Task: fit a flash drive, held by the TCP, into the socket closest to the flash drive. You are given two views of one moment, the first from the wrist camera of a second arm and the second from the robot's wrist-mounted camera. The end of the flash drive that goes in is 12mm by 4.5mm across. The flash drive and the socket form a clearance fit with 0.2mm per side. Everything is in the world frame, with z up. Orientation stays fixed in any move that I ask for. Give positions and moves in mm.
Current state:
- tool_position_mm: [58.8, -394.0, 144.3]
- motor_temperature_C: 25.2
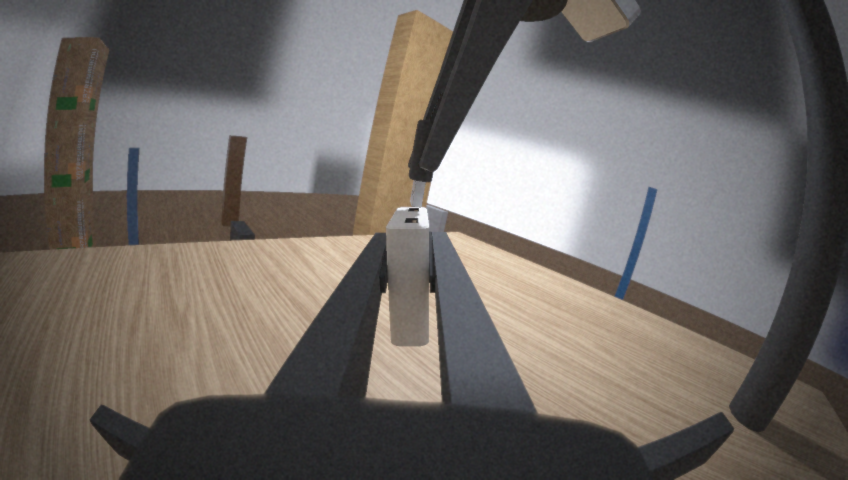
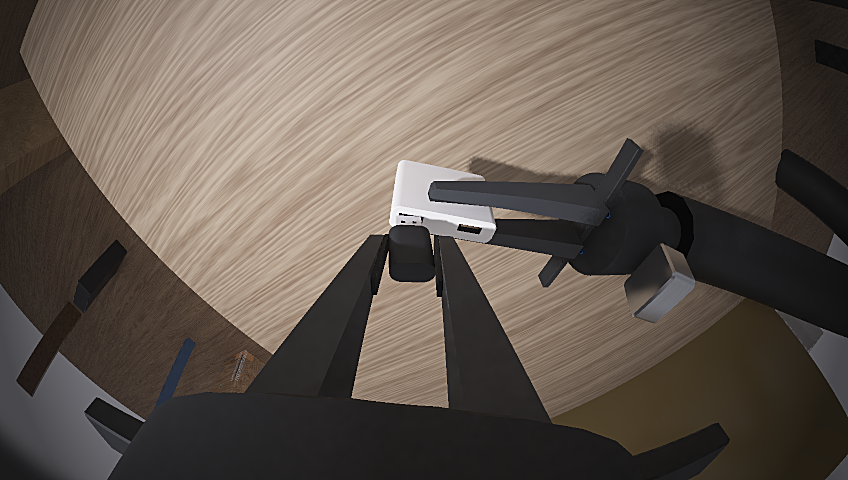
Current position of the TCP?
[58.8, -394.0, 144.3]
